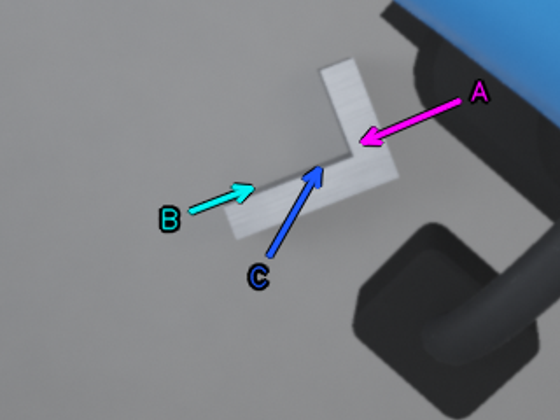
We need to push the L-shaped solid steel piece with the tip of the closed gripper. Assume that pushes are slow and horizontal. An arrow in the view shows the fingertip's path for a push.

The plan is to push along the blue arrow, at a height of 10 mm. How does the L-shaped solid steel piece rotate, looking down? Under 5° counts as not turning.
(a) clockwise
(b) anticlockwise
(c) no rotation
a
